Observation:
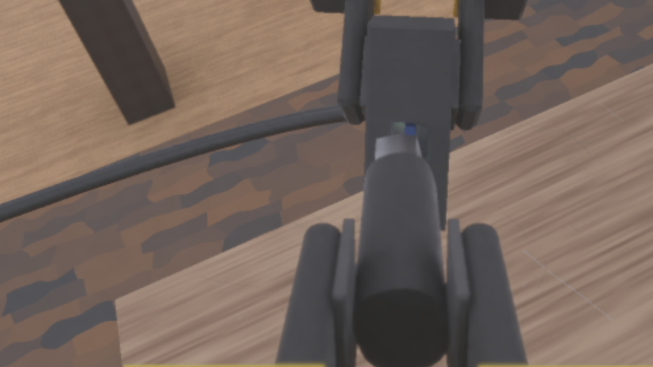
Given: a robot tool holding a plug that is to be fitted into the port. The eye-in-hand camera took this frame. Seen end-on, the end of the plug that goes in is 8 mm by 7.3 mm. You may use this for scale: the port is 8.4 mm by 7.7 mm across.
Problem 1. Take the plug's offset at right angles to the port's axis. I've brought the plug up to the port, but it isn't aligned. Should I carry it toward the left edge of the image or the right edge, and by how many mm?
The right edge, 1.3 mm
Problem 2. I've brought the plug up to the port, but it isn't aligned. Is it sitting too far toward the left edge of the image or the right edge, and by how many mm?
The left edge, 1.3 mm
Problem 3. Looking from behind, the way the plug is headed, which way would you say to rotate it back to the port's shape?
Clockwise.
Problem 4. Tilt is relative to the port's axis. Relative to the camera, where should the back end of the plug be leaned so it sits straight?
Toward the camera
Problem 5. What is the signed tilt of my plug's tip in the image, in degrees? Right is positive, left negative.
-4.1°
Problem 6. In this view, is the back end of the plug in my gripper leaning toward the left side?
No
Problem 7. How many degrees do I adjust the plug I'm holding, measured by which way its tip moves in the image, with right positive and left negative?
4.1°
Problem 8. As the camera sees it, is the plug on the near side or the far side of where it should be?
the near side
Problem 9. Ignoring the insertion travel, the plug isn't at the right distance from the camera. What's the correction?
Move it farther from the camera.
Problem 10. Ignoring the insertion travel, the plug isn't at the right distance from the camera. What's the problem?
It's too close to the camera.
